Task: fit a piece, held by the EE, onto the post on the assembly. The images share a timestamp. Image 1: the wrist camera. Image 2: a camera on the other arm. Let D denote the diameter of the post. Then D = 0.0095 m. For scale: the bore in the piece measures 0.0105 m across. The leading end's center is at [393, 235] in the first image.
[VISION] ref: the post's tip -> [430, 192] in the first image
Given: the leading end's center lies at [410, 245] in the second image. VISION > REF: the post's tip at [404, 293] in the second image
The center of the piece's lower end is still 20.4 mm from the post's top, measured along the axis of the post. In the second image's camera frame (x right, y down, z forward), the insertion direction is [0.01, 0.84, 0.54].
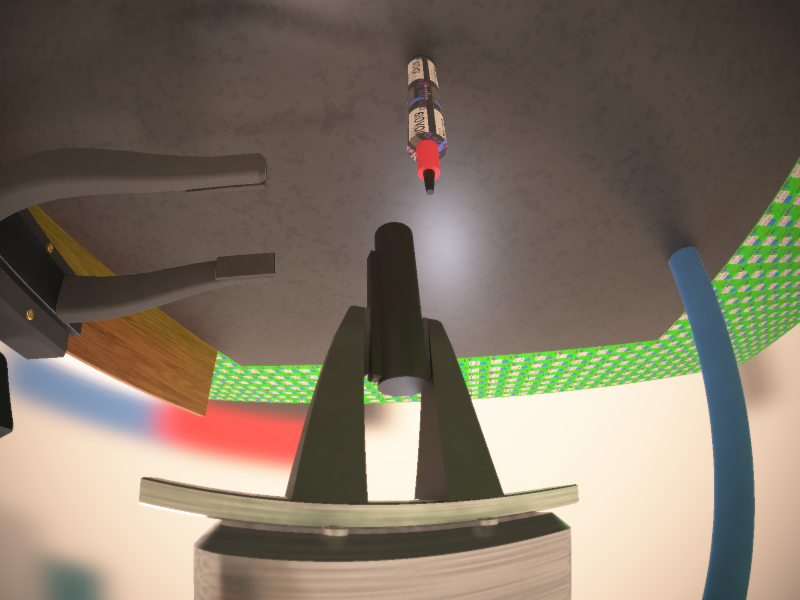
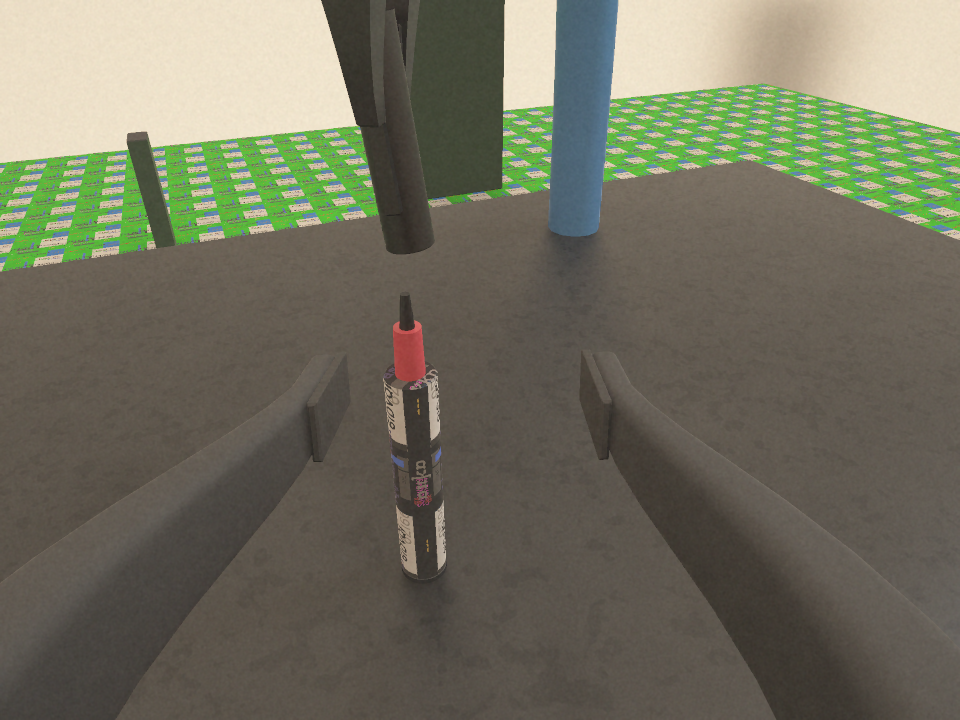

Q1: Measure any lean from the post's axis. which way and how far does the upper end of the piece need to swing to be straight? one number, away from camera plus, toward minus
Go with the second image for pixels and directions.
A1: -3.4°
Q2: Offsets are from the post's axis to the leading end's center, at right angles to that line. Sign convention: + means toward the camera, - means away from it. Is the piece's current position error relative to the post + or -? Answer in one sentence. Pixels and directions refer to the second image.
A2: The error is +.
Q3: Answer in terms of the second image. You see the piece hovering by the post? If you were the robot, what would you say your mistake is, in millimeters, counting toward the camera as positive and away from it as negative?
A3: +13 mm
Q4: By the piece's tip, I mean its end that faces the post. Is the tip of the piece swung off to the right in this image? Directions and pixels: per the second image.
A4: Yes.
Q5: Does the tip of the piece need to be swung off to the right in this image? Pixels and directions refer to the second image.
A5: No.
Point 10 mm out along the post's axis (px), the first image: [431, 211]
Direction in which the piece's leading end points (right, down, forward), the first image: [-0.05, -0.82, 0.57]
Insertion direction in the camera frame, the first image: [0.02, -0.88, 0.47]
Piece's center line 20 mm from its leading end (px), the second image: [395, 168]
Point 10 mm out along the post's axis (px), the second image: [402, 262]
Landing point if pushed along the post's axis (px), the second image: [415, 314]
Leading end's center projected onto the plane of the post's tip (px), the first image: [395, 194]
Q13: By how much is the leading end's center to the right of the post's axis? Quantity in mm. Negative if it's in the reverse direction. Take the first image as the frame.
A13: -13
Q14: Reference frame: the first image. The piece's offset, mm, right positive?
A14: -13 mm
